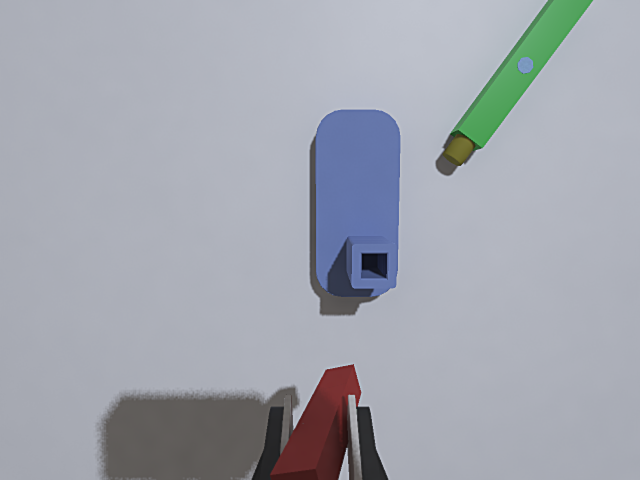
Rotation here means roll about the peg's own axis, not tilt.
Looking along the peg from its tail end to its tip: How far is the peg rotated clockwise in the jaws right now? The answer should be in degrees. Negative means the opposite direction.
-16

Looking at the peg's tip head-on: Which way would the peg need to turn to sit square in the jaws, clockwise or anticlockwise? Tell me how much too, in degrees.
16 deg anticlockwise

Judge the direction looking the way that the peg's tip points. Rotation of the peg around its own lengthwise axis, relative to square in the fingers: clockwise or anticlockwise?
anticlockwise
